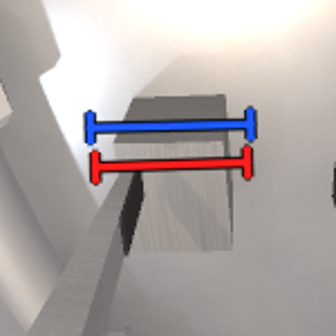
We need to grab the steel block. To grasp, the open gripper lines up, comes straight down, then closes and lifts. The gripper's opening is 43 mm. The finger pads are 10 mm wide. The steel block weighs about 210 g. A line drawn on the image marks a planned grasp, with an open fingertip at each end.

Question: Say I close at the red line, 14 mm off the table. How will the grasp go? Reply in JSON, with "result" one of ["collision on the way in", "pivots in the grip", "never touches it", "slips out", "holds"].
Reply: {"result": "holds"}
